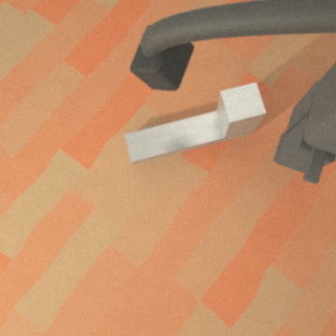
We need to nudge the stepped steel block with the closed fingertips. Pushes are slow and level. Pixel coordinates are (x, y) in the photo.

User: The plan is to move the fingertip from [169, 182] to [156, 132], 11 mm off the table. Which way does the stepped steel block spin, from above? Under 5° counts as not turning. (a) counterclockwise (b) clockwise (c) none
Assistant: b
